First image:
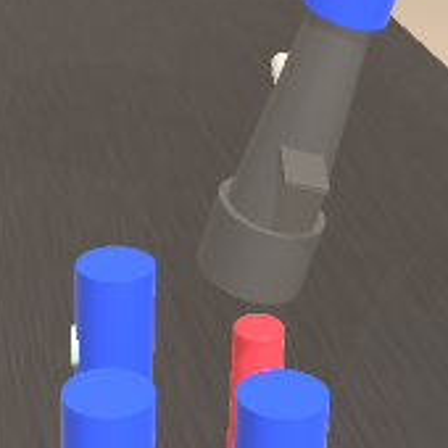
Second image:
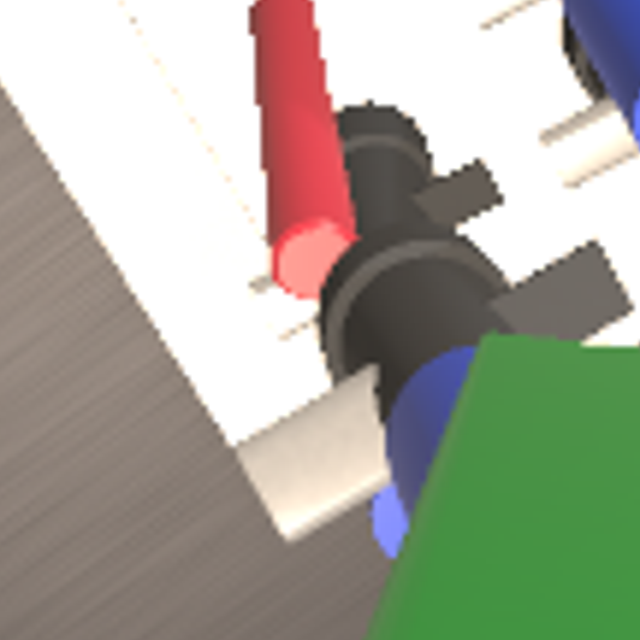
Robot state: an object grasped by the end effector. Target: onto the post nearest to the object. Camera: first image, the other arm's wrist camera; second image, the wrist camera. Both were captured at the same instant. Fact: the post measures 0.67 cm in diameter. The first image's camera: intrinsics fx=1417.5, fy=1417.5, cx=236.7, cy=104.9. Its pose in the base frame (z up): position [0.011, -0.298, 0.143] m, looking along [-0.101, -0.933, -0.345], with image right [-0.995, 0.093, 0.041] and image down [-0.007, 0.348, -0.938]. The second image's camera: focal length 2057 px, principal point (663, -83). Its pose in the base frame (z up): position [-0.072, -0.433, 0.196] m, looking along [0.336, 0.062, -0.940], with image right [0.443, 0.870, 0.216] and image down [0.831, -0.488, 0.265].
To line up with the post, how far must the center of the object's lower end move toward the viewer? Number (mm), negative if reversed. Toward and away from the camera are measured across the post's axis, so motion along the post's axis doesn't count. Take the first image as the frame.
-6
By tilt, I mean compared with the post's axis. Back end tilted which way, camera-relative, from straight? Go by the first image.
Toward the camera.
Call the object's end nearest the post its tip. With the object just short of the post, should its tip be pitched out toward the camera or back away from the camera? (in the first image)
Out toward the camera
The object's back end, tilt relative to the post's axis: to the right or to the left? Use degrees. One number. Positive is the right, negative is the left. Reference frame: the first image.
15
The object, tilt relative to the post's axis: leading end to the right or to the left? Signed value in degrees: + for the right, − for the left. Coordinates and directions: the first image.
-15
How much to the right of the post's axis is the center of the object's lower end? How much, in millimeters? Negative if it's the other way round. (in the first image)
-2
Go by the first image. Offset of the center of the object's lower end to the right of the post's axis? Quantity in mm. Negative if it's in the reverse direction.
-2
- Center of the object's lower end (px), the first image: (248, 272)
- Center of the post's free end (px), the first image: (259, 324)
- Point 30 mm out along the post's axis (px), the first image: (270, 105)
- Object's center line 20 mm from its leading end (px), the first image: (298, 134)
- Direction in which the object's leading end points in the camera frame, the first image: [-0.29, 0.85, 0.43]
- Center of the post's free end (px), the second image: (316, 264)
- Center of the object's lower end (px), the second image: (411, 314)
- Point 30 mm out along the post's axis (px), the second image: (344, 473)
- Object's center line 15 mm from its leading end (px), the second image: (435, 357)
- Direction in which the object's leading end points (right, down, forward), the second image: [-0.22, 0.01, 0.98]
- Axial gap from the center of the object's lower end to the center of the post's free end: 10 mm
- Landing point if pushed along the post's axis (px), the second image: (397, 253)
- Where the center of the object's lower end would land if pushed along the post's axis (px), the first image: (244, 346)
